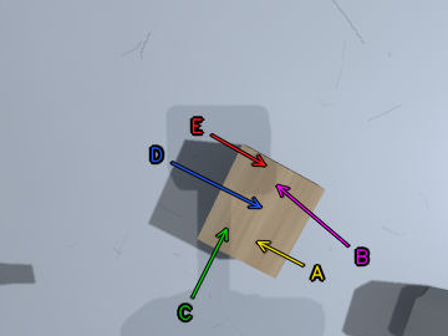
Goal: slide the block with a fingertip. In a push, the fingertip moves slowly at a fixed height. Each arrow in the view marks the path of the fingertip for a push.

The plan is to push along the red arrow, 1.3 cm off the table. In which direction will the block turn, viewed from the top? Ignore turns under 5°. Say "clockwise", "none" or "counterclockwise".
clockwise
